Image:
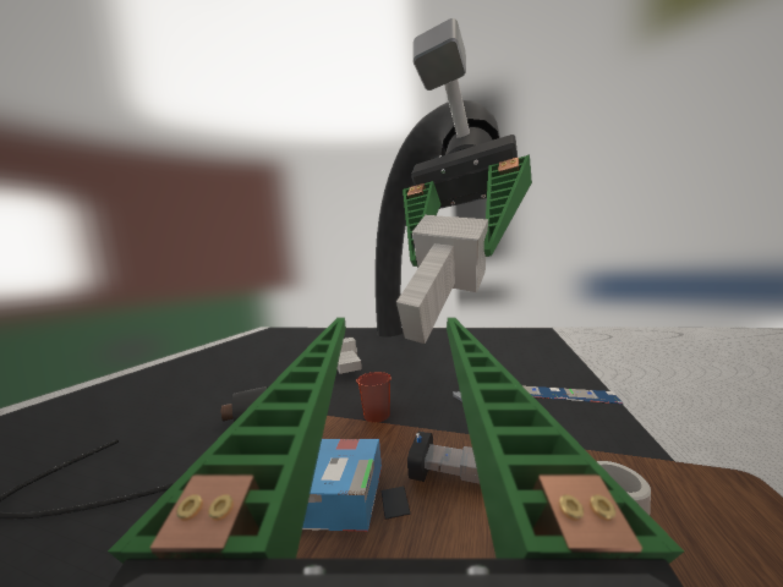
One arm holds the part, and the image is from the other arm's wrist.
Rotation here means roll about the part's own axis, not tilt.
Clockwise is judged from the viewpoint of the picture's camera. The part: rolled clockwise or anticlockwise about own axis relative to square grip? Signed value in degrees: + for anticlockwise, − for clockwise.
-12
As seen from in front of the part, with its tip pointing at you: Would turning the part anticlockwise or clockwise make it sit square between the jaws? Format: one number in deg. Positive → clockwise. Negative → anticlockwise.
-12
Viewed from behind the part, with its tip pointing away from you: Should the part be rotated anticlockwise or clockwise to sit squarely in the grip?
clockwise
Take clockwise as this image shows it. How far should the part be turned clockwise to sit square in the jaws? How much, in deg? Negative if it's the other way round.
-12
